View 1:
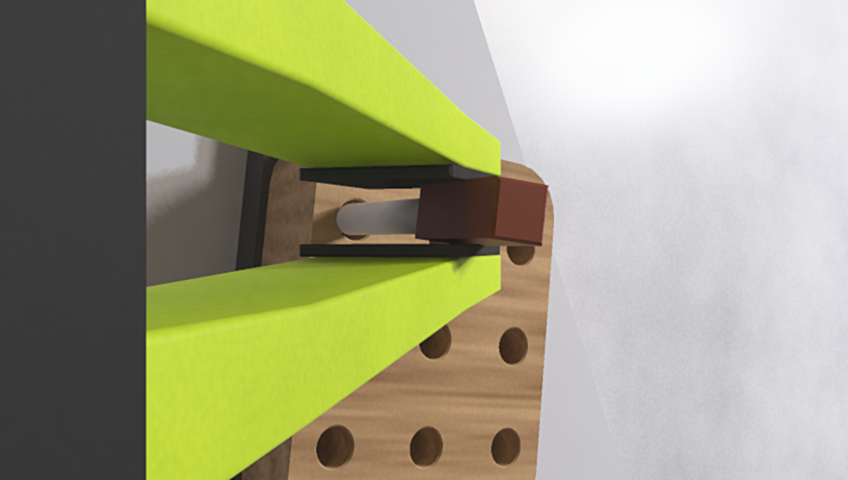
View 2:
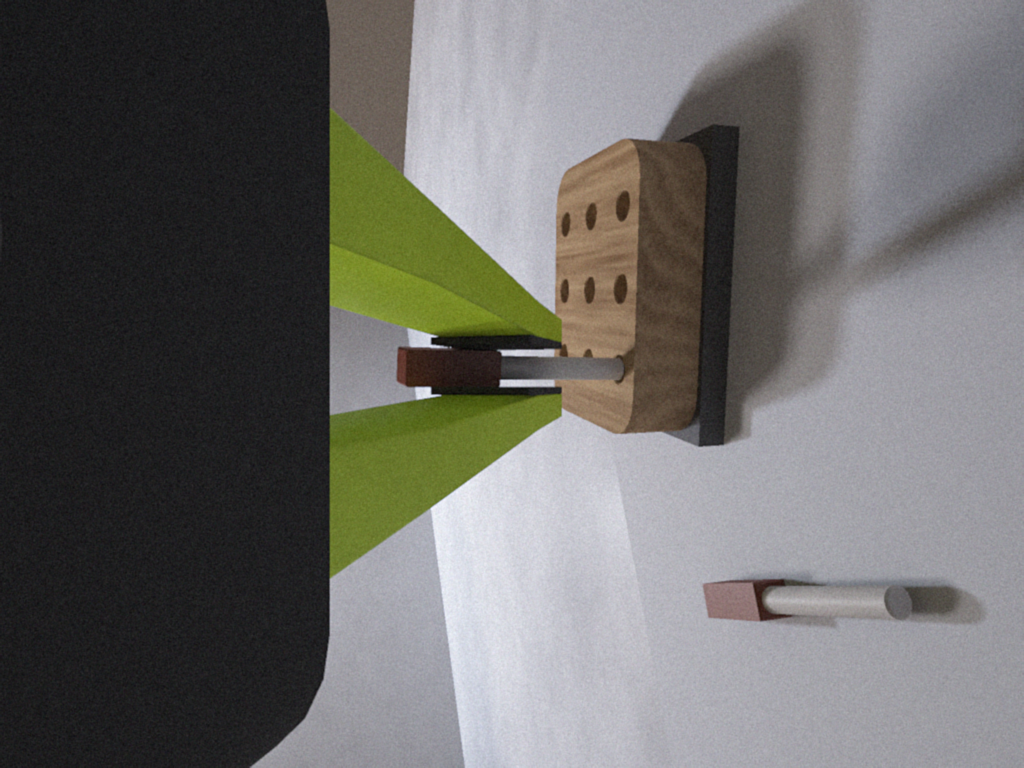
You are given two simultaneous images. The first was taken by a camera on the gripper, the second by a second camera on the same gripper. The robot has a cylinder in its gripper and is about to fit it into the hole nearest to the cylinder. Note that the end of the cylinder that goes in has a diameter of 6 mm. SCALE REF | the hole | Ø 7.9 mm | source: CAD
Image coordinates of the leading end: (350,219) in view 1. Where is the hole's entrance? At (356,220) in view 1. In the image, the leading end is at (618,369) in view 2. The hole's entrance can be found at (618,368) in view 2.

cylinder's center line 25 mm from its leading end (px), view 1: (408,216)
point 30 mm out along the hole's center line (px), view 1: (454,211)
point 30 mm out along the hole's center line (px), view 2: (511,371)
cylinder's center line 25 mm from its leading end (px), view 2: (536,368)
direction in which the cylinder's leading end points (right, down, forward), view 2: [0.90, 0.00, 0.43]
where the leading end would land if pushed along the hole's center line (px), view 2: (620,368)
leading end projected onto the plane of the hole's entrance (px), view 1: (348,219)
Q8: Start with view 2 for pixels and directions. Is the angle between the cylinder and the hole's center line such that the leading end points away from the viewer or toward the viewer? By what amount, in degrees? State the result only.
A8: 10 degrees away
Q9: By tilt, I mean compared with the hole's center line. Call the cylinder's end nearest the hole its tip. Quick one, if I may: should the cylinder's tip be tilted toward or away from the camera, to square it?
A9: Toward
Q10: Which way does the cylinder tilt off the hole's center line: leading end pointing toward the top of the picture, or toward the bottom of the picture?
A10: down
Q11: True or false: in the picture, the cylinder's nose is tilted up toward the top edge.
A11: False
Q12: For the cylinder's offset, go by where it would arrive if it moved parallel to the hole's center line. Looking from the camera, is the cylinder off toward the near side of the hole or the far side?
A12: Near side
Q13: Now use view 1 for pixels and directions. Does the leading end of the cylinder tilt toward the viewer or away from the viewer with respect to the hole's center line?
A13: away
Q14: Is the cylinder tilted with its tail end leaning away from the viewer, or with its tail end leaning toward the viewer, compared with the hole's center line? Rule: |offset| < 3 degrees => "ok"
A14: toward
